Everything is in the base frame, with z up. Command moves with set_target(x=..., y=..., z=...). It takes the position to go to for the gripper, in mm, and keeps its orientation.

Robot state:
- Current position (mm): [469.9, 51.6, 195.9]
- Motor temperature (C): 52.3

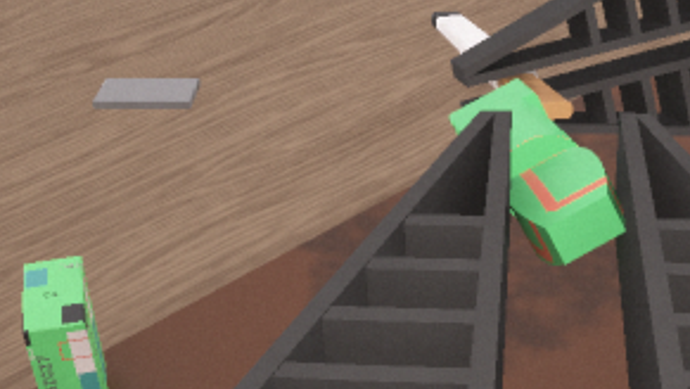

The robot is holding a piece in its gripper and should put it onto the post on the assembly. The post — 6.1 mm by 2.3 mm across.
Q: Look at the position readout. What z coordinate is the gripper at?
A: 195.9

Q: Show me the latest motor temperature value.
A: 52.3 C
